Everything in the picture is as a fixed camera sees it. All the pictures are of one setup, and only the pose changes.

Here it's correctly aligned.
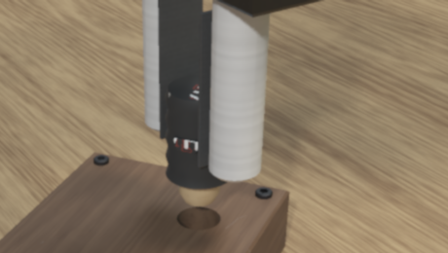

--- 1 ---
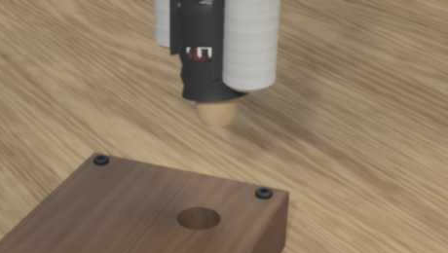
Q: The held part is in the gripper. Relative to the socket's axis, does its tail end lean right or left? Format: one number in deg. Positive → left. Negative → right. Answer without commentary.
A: +4.6
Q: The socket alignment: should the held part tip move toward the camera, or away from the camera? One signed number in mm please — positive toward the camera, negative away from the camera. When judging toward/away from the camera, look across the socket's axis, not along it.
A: +7.2
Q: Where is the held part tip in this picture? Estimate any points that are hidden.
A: [217, 122]
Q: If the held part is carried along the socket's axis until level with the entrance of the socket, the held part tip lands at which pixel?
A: [215, 204]
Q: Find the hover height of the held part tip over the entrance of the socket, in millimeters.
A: 24.1 mm

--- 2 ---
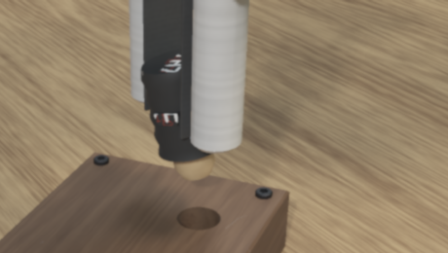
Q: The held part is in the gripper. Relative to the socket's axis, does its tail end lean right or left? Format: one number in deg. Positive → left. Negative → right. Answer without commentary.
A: +11.6
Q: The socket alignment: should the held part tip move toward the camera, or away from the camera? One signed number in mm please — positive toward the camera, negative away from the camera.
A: +4.3
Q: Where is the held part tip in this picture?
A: [196, 173]
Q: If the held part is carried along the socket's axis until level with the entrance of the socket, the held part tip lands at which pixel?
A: [196, 209]
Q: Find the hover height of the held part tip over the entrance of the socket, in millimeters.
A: 11.0 mm

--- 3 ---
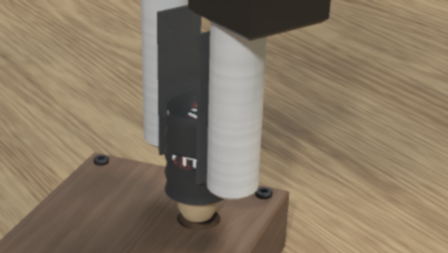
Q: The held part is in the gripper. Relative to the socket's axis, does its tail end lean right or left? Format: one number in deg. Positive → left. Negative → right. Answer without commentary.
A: 0.0
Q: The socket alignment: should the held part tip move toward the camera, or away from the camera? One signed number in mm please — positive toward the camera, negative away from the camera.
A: +0.2
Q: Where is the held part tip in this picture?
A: [197, 213]
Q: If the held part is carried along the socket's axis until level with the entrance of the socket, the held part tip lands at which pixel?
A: [197, 217]
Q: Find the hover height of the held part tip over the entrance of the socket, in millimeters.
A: 1.2 mm

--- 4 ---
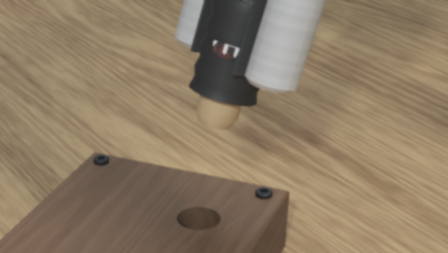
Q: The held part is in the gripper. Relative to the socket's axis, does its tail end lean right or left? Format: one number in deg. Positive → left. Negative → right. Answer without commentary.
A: -14.7
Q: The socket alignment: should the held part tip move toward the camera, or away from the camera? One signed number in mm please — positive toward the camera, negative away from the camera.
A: +2.0
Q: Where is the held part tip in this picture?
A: [213, 123]
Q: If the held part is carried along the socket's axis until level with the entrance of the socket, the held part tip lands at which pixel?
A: [211, 214]
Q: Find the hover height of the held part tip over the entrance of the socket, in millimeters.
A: 26.2 mm

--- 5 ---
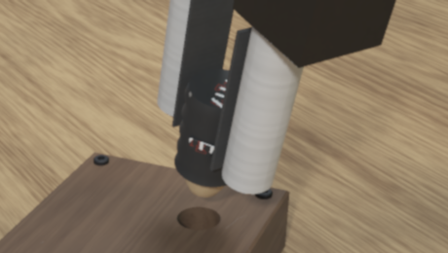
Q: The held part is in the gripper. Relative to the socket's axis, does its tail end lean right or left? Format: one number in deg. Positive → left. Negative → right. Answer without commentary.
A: -7.2
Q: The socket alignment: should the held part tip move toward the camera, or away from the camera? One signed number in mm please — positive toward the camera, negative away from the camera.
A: +0.9
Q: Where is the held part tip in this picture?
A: [203, 187]
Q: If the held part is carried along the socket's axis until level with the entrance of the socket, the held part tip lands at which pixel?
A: [203, 216]
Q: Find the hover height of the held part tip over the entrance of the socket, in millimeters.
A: 8.8 mm

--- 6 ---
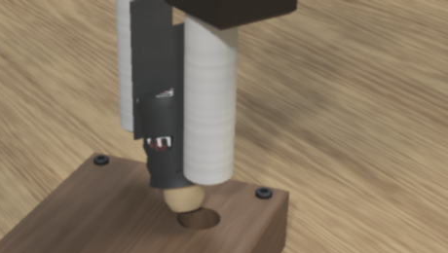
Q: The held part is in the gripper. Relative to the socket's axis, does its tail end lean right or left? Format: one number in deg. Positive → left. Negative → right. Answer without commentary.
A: +9.7
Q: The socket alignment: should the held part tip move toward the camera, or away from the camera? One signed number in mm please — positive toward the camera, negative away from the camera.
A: +3.1
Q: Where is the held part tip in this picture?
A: [186, 207]
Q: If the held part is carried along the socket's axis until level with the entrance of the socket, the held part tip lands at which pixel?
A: [186, 211]
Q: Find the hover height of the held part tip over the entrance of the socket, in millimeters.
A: 1.4 mm

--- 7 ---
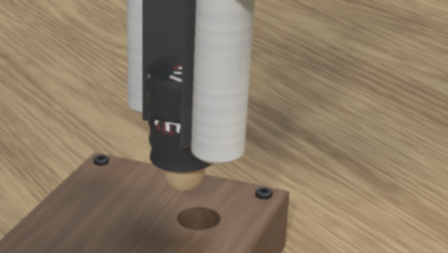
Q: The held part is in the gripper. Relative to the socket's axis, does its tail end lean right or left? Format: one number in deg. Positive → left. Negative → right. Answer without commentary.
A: +1.8
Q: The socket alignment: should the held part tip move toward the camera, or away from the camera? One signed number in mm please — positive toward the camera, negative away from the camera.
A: -2.1
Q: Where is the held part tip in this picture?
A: [184, 182]
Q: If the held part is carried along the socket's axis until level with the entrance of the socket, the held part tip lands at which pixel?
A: [184, 222]
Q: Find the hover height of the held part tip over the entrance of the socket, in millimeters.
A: 12.0 mm
